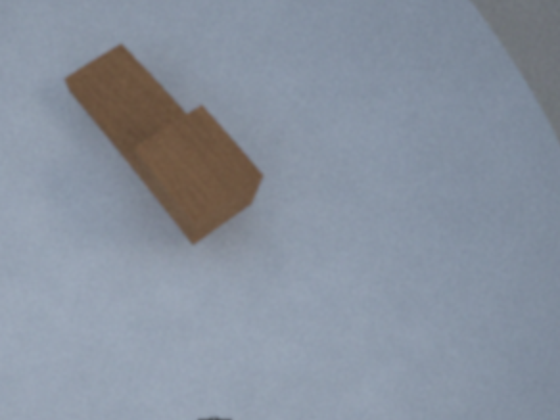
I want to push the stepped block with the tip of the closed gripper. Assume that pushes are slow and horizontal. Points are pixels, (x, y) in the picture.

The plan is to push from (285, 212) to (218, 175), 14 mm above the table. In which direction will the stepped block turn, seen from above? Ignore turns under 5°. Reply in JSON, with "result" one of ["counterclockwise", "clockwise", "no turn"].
{"result": "no turn"}

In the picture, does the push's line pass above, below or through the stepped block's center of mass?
Through it
